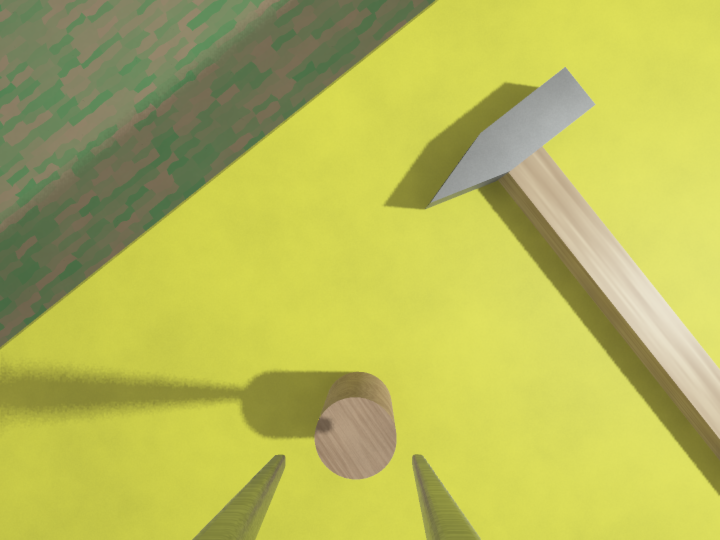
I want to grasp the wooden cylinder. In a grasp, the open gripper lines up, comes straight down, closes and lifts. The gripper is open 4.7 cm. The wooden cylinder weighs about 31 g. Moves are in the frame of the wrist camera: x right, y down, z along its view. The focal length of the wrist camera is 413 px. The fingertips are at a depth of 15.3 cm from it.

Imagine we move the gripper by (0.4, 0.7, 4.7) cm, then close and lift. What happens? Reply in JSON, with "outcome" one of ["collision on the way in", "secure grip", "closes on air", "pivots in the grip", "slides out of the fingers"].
{"outcome": "secure grip"}
